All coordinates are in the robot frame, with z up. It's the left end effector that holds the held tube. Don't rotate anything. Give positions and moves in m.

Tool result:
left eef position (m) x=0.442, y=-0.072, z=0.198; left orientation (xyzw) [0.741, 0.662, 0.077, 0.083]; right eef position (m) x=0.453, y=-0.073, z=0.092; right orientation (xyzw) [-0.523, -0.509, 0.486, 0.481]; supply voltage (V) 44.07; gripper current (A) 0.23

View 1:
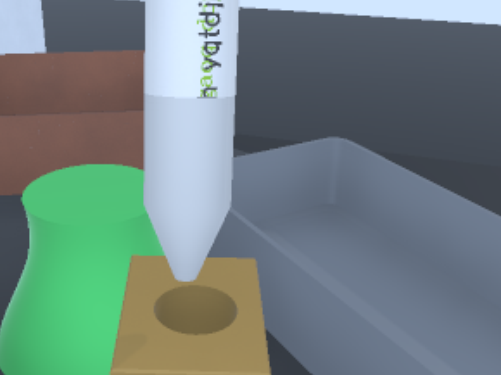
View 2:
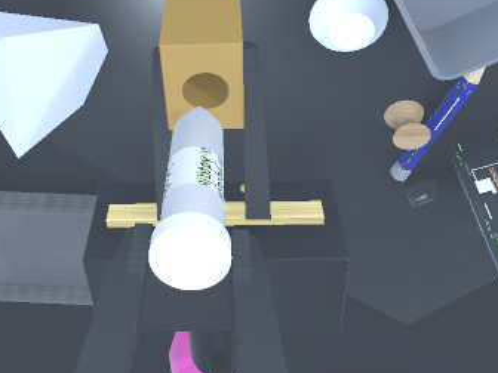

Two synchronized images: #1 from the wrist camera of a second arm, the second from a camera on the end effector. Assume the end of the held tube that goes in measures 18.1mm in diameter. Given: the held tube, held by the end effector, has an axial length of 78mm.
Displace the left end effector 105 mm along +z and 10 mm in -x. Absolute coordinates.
x=0.432, y=-0.072, z=0.303
